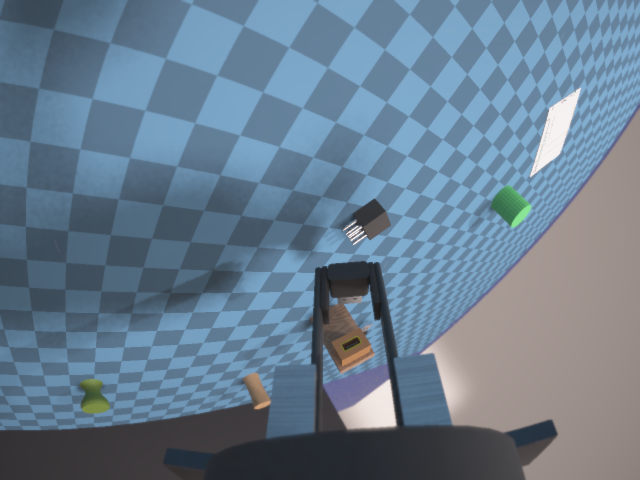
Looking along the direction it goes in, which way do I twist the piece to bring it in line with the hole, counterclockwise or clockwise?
Twist it 26° counterclockwise.
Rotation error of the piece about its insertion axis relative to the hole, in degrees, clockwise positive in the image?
+26
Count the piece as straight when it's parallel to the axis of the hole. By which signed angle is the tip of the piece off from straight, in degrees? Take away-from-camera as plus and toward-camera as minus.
+3°
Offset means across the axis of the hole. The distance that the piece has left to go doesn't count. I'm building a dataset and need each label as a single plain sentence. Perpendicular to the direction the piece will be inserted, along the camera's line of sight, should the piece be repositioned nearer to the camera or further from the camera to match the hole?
It should be repositioned further from the camera.
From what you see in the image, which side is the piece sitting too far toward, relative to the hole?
The left
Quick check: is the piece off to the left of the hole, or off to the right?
It's off to the left.
